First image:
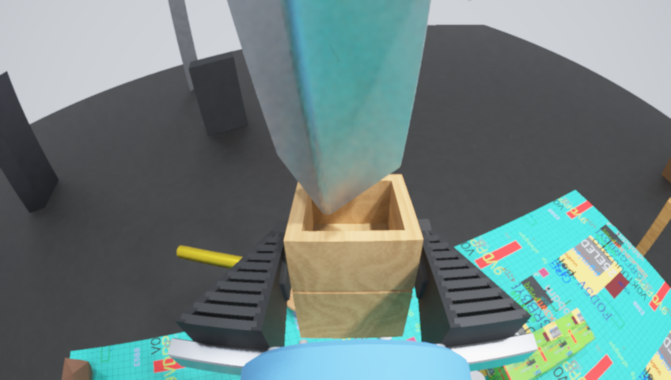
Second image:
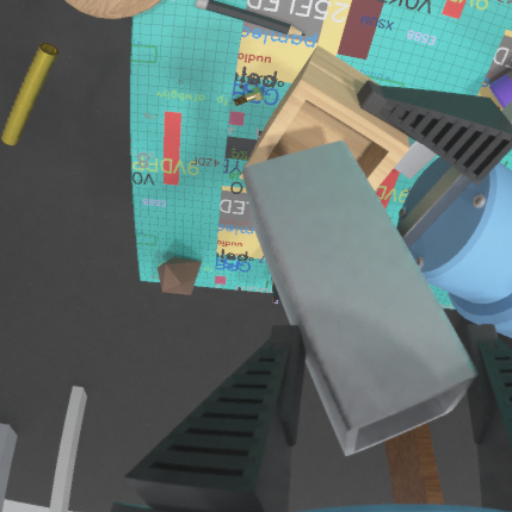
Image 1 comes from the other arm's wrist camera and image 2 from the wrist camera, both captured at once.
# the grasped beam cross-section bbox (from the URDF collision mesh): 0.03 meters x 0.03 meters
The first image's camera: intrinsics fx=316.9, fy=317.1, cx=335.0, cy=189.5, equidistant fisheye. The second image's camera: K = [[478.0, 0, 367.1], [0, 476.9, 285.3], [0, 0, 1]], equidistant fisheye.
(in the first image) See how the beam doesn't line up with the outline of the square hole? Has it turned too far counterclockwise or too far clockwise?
counterclockwise
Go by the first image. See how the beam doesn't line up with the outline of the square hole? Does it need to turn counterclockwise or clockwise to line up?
clockwise
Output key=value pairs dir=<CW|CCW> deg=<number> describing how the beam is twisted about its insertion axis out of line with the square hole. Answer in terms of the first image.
dir=CCW deg=36
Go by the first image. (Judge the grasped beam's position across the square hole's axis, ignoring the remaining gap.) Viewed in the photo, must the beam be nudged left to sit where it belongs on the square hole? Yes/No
No
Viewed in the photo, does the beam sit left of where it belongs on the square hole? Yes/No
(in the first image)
Yes
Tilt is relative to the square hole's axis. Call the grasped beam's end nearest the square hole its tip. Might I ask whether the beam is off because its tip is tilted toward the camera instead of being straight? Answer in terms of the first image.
No
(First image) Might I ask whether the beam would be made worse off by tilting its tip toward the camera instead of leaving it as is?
No
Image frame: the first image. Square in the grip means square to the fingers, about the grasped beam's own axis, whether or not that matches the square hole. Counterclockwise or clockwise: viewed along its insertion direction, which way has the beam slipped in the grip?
It has slipped clockwise in the grip.
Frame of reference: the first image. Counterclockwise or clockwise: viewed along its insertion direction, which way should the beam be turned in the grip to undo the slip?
It should be turned counterclockwise in the grip.
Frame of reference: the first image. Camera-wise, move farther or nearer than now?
Nearer
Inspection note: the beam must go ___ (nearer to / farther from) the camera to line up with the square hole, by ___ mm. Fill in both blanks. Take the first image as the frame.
Nearer to, 4 mm
